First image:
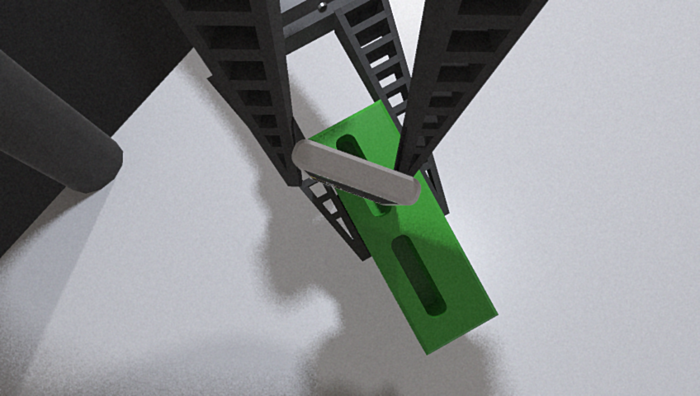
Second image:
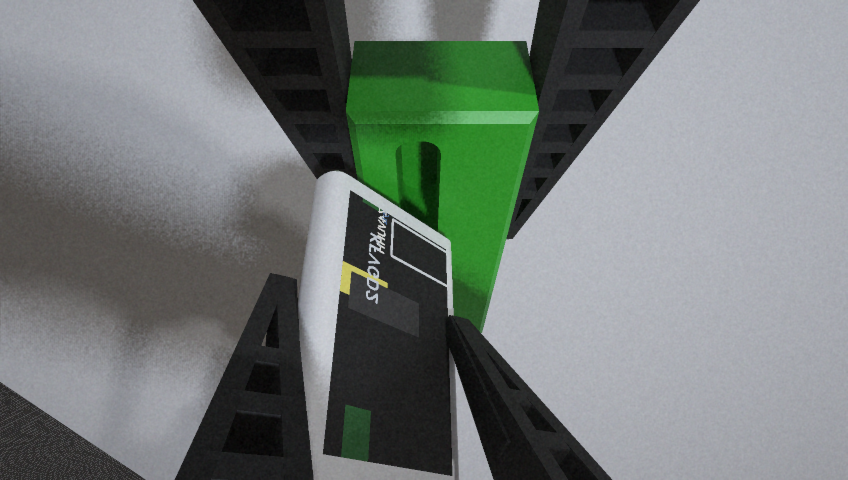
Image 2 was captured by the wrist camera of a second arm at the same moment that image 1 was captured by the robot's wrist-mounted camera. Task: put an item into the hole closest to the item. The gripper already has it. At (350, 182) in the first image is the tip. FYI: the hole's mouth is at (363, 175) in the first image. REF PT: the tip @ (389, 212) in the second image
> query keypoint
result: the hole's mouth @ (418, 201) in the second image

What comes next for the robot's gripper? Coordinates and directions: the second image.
Roll the item 42° clockwise, as seen from its rear end. Shift the item 7.2 mm to the right. Then slide it straight in.
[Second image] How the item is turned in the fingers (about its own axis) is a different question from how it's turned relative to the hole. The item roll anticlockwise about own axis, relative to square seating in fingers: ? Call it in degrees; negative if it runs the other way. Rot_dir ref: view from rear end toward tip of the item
-20
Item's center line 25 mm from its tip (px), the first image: (352, 179)
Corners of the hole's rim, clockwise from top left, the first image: (332, 141), (351, 130), (394, 210), (376, 220)
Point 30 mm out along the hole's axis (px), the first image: (368, 170)
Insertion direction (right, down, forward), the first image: [-0.03, 0.02, 1.00]
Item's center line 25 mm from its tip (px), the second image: (385, 305)
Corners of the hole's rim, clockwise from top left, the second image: (394, 141), (441, 141), (437, 246), (401, 246)
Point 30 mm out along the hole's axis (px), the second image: (418, 312)
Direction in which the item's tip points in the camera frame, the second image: [0.00, -0.84, 0.54]
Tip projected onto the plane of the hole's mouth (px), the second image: (389, 201)
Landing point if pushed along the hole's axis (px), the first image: (350, 183)
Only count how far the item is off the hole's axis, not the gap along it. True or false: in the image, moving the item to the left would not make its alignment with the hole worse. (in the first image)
False
